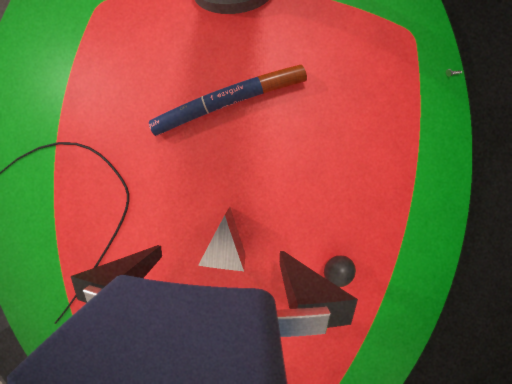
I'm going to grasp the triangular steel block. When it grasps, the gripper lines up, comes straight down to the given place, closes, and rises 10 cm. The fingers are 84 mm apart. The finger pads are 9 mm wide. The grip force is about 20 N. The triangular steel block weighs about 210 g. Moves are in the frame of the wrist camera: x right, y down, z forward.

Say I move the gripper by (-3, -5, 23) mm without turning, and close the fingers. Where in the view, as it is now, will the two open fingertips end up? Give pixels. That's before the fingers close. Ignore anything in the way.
(169, 238) and (272, 242)

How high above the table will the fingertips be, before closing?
26 mm

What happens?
It's held firmly, and lifts cleanly.
